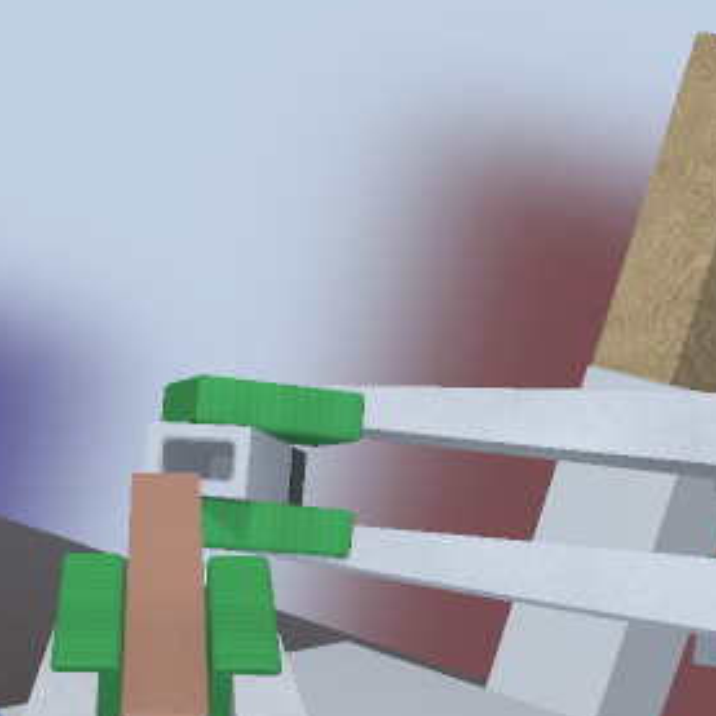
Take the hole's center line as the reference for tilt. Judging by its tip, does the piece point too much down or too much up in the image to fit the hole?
up
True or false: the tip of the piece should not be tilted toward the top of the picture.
True
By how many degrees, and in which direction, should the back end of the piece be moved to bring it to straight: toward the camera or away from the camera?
23°, away from the camera
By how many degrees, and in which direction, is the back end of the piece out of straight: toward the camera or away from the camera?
23°, toward the camera
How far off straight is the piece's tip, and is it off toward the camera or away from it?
23°, away from the camera
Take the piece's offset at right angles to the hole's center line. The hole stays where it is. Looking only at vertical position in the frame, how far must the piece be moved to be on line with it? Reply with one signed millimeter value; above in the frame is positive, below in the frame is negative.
+4.1 mm
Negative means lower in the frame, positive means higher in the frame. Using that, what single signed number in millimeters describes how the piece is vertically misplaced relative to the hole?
-4.1 mm
